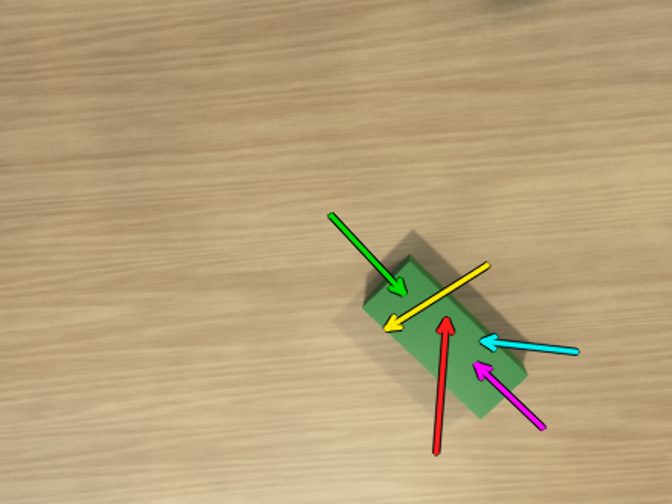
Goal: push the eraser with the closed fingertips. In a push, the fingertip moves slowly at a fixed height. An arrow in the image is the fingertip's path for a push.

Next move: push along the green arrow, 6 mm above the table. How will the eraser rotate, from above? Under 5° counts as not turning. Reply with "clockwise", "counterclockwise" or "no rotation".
no rotation
